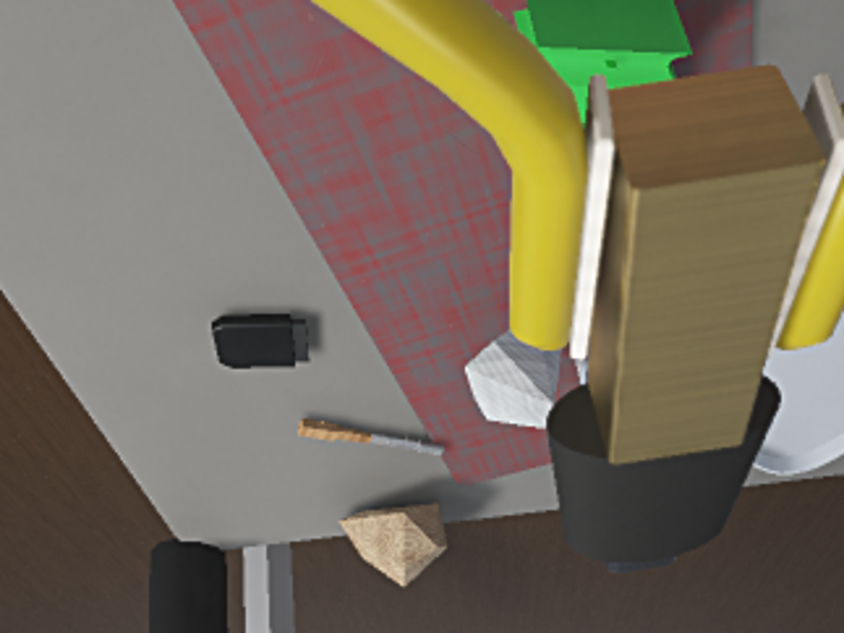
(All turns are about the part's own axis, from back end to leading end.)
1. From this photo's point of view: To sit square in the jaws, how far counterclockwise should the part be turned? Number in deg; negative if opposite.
-8
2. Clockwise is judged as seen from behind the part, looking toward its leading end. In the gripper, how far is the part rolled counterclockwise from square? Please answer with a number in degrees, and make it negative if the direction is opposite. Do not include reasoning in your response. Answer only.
8
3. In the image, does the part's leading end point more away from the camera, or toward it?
away
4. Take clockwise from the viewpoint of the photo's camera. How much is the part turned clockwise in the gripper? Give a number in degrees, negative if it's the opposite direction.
-8
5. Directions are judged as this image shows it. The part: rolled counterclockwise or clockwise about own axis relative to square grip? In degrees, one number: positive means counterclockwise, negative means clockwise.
8
